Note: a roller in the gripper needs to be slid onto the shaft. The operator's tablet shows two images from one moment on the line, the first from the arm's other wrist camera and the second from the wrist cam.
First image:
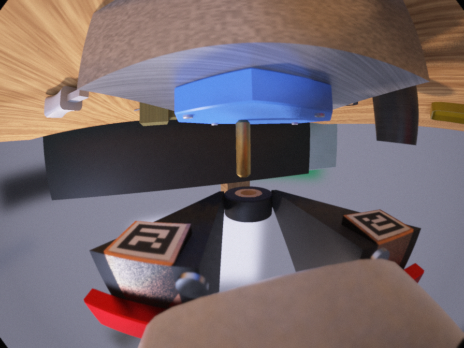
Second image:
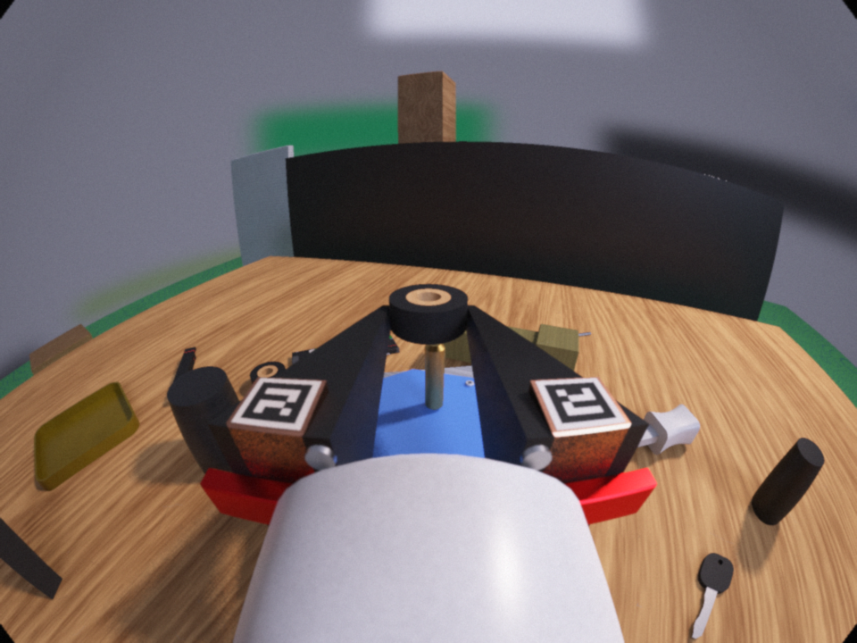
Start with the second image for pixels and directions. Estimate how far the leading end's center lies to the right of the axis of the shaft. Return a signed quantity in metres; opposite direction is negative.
-0.0030
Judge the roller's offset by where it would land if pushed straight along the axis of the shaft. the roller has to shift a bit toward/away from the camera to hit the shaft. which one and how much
away, 4.0 mm
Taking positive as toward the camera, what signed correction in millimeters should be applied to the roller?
-4.0 mm
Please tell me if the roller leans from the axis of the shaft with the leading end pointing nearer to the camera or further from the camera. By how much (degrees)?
0 degrees
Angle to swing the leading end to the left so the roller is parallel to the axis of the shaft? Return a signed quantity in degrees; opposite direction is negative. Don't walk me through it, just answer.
0
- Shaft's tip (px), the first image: (243, 176)
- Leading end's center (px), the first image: (248, 192)
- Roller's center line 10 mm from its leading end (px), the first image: (248, 205)
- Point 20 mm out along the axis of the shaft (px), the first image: (243, 203)
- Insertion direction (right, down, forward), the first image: [-0.02, -0.98, -0.21]
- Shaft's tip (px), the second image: (434, 343)
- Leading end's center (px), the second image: (428, 326)
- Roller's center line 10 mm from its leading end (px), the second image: (428, 306)
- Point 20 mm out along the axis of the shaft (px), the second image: (435, 304)
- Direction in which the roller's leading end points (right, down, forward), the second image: [0.00, 0.90, 0.43]
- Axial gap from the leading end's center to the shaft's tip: 0.0108 m
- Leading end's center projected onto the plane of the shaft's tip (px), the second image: (428, 347)
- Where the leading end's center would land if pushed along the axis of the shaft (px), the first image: (248, 177)
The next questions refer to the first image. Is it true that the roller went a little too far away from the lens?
No
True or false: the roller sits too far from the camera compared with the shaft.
False
